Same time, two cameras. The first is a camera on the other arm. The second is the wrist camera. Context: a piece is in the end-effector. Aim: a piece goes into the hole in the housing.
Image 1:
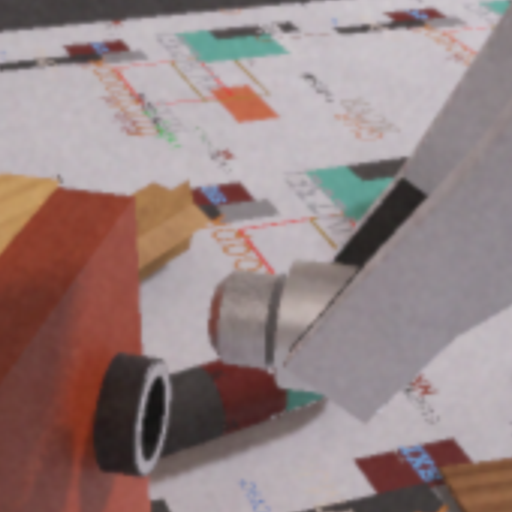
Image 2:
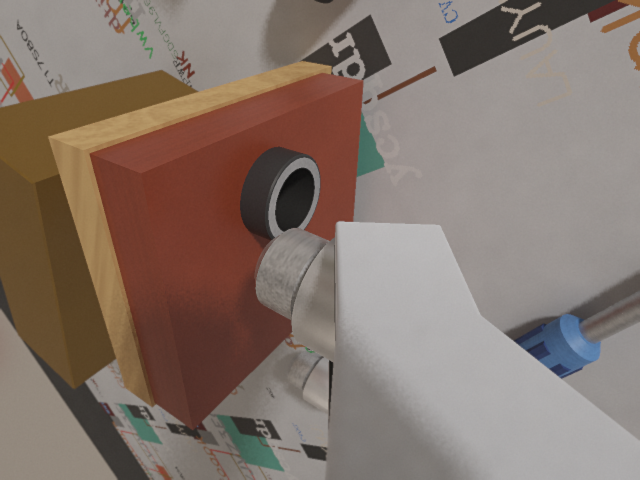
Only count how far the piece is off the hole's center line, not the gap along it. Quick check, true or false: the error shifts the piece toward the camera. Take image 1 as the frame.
True
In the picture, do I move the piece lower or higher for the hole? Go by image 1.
Move it lower in the picture.
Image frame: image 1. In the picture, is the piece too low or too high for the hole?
It's too high in the picture.
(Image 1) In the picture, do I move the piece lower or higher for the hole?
Move it lower in the picture.
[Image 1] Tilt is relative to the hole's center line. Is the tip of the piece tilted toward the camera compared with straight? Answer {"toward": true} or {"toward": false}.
{"toward": false}
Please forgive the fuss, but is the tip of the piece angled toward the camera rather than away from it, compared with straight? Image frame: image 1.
No
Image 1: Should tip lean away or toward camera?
toward
